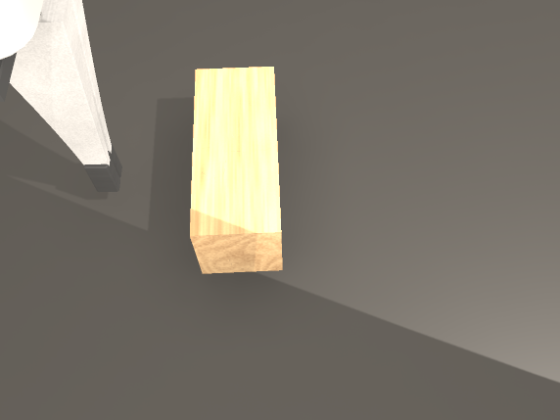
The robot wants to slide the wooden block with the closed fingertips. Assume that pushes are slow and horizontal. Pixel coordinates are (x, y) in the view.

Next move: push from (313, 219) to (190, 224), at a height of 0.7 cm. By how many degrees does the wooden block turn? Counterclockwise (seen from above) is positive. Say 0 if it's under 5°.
-52
